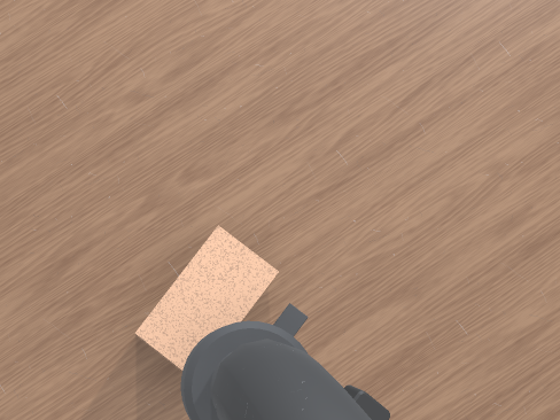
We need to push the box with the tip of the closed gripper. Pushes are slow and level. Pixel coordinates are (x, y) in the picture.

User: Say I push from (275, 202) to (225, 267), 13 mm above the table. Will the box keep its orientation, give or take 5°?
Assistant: Yes
